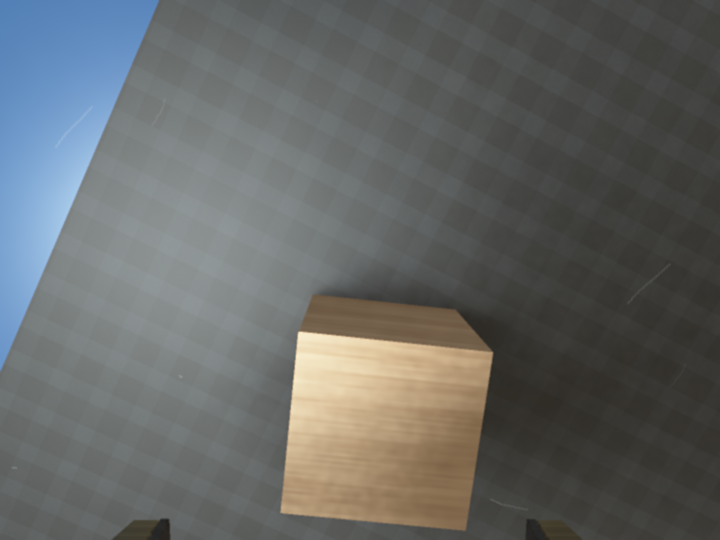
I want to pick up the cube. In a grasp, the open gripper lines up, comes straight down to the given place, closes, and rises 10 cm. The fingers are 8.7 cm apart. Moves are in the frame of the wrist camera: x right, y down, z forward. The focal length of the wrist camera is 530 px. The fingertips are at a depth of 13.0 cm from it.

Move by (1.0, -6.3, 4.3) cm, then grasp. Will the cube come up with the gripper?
No

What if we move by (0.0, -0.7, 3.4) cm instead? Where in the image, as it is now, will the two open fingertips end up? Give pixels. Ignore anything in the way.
(210, 457) and (490, 458)

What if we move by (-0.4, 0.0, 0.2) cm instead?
(159, 532) and (506, 532)

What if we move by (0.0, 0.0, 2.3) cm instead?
(199, 497) and (500, 497)

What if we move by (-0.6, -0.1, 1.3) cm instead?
(164, 510) and (486, 510)

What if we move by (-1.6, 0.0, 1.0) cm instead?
(121, 518) and (451, 518)

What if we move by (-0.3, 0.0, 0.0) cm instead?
(157, 537) and (511, 537)
